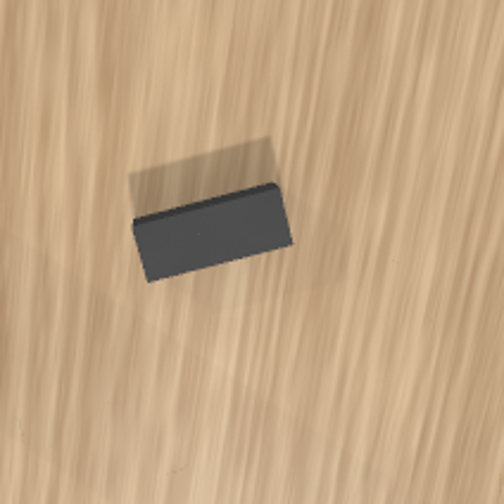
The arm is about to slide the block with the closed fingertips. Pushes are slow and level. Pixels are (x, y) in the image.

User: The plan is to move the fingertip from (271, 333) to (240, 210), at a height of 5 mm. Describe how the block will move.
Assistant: It slides, and turns counterclockwise by about 35° (seen from above).
